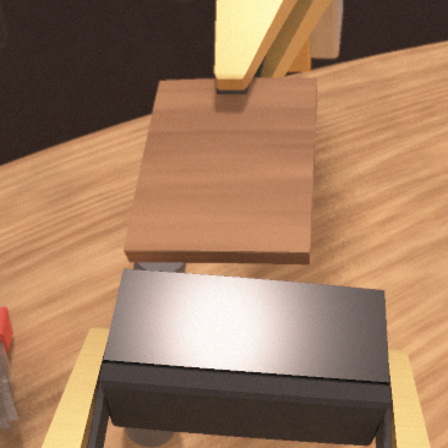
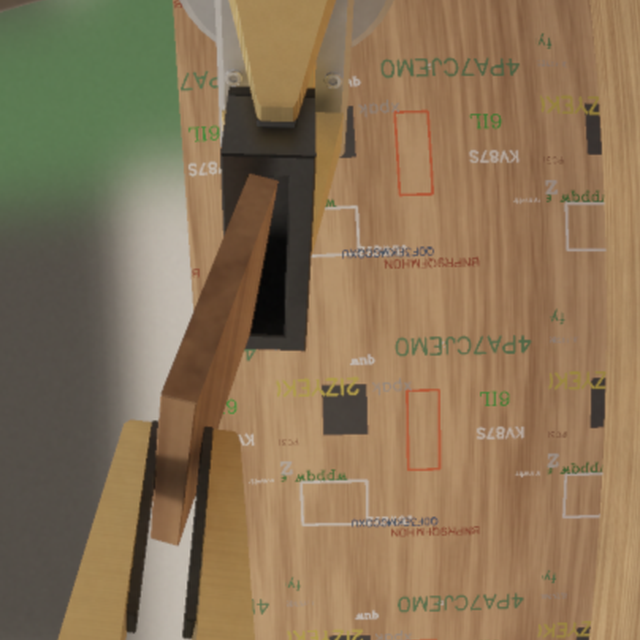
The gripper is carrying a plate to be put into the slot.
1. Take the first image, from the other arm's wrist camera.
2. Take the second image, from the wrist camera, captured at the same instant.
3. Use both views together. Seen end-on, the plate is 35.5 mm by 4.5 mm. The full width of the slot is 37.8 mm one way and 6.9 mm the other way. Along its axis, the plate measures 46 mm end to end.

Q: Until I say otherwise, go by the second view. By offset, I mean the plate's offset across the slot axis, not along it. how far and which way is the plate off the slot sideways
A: 3.1 mm left
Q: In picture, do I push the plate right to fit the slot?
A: Yes
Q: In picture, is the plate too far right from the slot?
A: No
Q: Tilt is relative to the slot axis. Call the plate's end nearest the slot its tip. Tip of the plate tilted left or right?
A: Right
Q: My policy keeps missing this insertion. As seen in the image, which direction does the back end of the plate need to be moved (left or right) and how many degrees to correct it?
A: Right, 10 degrees
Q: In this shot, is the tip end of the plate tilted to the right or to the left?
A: It's tilted to the right.
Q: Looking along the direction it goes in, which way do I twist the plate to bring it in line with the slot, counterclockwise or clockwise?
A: Twist it 8° counterclockwise.
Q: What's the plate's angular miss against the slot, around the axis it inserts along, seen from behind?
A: 8 degrees clockwise
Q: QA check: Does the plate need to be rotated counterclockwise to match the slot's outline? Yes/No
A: Yes
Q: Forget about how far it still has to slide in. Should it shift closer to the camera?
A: No
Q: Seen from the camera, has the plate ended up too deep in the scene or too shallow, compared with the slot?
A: Too shallow
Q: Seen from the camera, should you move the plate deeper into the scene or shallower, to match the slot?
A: Deeper
